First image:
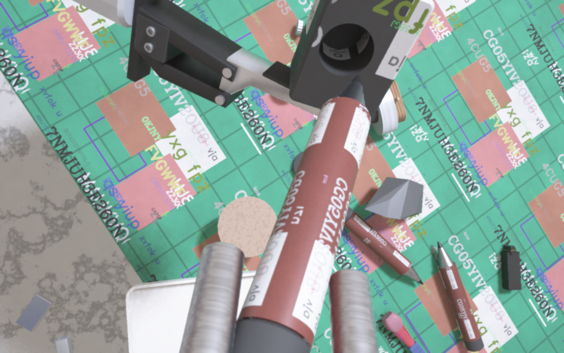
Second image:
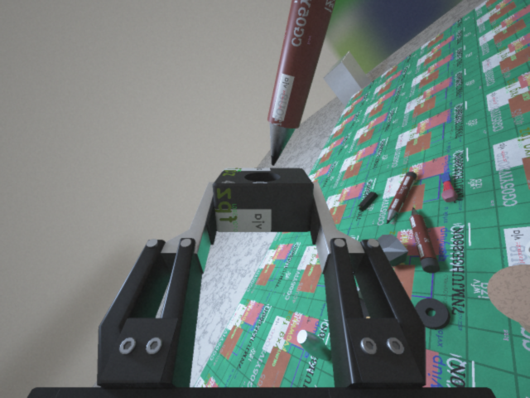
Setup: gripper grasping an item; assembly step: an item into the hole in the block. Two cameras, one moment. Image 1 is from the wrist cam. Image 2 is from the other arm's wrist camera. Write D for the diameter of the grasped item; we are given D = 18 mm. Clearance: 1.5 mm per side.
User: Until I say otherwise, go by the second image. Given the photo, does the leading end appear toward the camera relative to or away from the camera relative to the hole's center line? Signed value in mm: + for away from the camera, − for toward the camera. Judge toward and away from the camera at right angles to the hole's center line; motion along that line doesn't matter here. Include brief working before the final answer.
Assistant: The second image: leading end at (272, 164), hole at (262, 176)
The first image: leading end at (358, 77), hole at (346, 50)
Let g be the gap along the axis, d the offset away from the second image's camera, and s the offset to the right in the second image
s ≈ 6.3 mm
In the second image it looks 7.1 mm out along the axis: 0.97 g + 0.26 d - 0.01 s = 7.1
In the first image it looks 2.5 mm across the axis (right is positive): 0.82 d - 0.58 s = 2.5
Solving: g = 5.4 mm, d = 7.5 mm
Answer: +7.5
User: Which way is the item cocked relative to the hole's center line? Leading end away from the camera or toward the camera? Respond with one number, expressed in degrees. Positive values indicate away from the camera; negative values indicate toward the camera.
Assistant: +12
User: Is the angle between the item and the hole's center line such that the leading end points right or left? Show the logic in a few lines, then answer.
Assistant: Leading end at (272, 164)
50 mm back along its center line: (295, 72)
If it were straight, that would be at (274, 71)
The difference has a component of 20.3 px right
At about 1.97 px/mm, that's 20.3 / 1.97 = 10.3 mm
Its back end leans asin(10.3 / 50) = 12° that way, so its leading end points left
Answer: Left
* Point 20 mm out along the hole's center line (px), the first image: (351, 74)
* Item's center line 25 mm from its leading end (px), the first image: (345, 117)
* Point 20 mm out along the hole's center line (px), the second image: (262, 141)
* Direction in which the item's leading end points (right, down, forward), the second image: [-0.20, 0.82, 0.54]
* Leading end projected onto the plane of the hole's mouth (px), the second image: (272, 173)
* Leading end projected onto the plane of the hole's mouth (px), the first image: (356, 71)
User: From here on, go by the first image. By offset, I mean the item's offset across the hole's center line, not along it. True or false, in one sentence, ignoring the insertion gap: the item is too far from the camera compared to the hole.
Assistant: True, it is too far from the camera.
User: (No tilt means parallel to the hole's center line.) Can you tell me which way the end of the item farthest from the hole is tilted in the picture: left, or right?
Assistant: Left
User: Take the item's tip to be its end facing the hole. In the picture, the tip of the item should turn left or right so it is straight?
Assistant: left
